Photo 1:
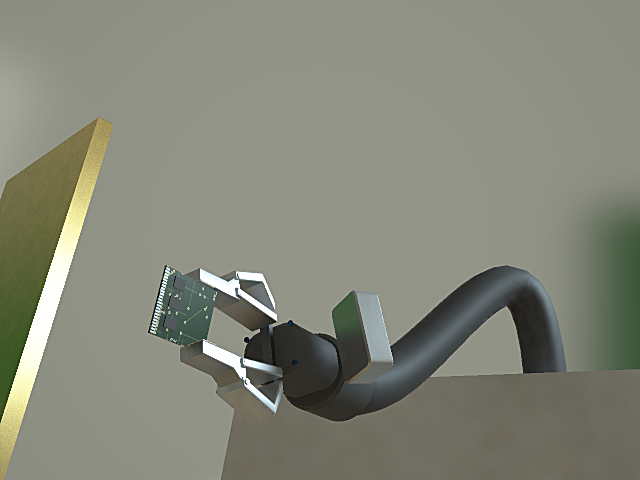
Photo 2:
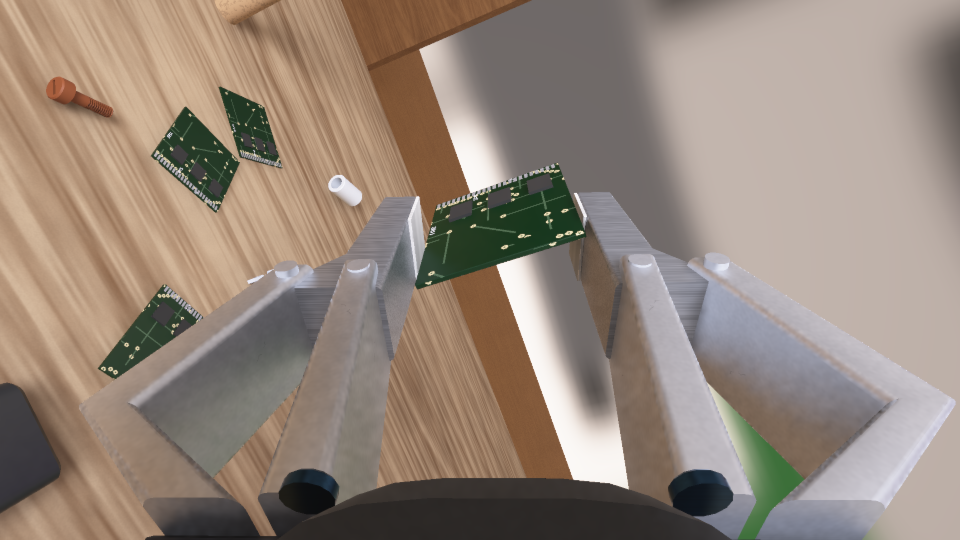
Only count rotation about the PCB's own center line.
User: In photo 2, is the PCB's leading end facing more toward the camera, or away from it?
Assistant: away
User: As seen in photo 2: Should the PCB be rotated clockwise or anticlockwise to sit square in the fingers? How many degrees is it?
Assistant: clockwise, 19 degrees
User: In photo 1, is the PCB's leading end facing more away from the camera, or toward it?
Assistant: toward
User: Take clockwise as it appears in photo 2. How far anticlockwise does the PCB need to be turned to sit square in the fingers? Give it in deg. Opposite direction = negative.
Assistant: -19
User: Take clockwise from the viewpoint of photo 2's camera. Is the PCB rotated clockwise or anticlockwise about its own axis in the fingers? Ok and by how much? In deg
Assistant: anticlockwise, 19 degrees
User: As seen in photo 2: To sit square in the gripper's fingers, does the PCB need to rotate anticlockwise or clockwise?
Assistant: clockwise
